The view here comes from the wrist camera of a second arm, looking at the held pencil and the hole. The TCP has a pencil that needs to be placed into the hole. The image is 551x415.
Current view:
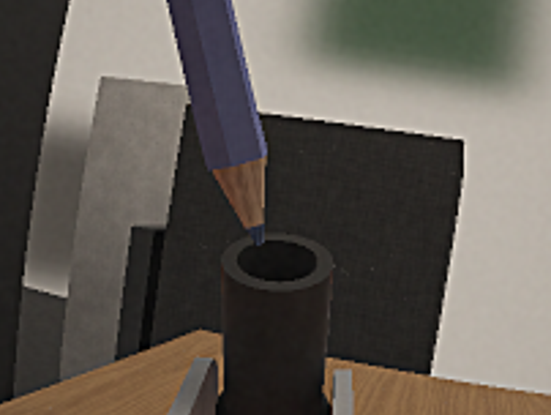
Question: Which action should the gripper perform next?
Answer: Swing the pencil's back end 16° right and 16° to the near side, pivoting on its leading end. Shift the pencil 2.6 mm right and 2.5 mm to the far side. Then push it straight in.
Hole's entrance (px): (277, 260)
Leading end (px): (259, 245)
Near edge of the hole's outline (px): (277, 281)
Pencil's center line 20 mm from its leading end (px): (223, 100)
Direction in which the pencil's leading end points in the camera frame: [0.23, 0.96, 0.15]
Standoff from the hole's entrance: 3.7 mm
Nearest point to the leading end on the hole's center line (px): (278, 236)
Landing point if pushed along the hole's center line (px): (258, 268)
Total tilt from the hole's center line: 22°
